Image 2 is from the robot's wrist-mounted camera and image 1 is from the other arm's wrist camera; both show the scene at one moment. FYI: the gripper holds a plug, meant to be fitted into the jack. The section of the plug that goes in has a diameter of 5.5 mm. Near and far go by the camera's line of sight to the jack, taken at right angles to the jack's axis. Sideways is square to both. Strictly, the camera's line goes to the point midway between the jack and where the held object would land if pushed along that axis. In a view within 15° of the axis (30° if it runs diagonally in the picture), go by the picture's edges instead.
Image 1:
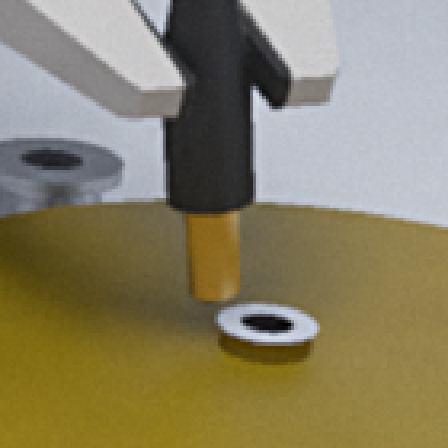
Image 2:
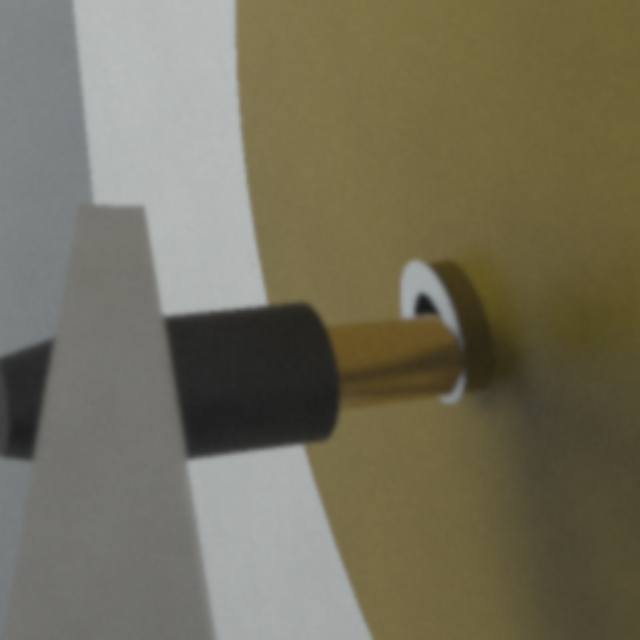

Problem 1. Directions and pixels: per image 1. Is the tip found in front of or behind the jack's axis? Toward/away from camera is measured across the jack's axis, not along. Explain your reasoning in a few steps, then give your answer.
Image 1: tip at [214, 296], jack at [267, 323]
Image 2: tip at [449, 354], jack at [431, 330]
Let g be the gap along the axis, d the offset away from image 1's camera, and s the offset to the right in image 1
s ≈ -5.7 mm
In image 1 it looks 2.3 mm out along the axis: 0.93 g + 0.37 d = 2.3
In image 2 it looks 1.7 mm across the axis (down is positive): 1.0 d + 0.08 s = 1.7
Solving: g = 1.6 mm, d = 2.2 mm
Answer: behind
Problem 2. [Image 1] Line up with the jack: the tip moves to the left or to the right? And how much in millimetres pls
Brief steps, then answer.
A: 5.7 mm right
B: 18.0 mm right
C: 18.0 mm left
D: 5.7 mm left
Tip at [214, 296], jack at [267, 323]
Gap along the axis ≈ 1.6 mm
Pushed straight in, it lands at [213, 310]
Its miss has a component of 55.1 px to the left
Scale that way ≈ 9.71 px/mm
Offset = 55.1 / 9.71 = 5.7 mm
Answer: A
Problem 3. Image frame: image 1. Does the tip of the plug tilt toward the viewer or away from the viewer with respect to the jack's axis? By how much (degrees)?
4 degrees away
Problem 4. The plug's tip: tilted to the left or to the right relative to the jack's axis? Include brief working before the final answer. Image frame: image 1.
Tip at [214, 296]
30 mm back along its center line: [203, 18]
If it were straight, that would be at [243, 13]
The difference has a component of 39.1 px to the left
At about 10.19 px/mm, that's 39.1 / 10.19 = 3.8 mm
Its back end leans asin(3.8 / 30) = 7° that way, so its tip points to the right
Answer: right
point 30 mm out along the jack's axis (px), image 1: [299, 39]
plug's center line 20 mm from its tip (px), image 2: [189, 384]
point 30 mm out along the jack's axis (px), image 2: [49, 413]
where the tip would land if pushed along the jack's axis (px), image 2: [468, 349]
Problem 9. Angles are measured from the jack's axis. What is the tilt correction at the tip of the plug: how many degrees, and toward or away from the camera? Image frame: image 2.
7° toward the camera
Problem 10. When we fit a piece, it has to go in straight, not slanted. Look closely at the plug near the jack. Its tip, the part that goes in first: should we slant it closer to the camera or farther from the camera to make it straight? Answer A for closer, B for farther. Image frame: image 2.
A
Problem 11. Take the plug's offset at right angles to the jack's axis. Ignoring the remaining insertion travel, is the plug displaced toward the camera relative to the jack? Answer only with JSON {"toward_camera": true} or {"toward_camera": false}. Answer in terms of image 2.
{"toward_camera": true}
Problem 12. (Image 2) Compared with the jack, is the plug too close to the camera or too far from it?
Too close
